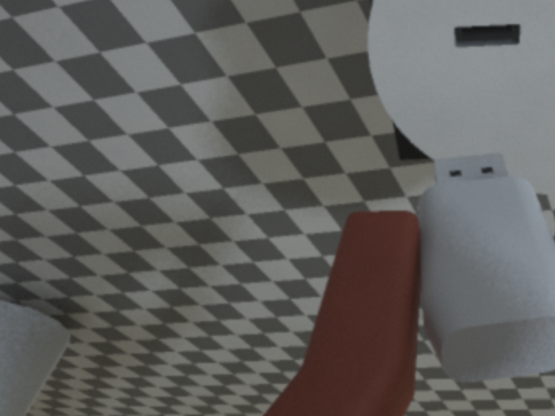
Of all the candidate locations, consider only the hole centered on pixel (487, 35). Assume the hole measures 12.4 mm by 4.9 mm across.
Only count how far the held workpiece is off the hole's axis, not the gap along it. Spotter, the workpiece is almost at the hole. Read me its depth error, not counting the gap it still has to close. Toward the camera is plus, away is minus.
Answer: -13.1 mm
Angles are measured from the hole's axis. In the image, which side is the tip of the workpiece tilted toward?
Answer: Left
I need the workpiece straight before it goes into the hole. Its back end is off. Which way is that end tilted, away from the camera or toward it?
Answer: Toward the camera.
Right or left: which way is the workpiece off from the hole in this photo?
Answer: It's off to the left.
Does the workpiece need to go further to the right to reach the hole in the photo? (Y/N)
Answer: Y
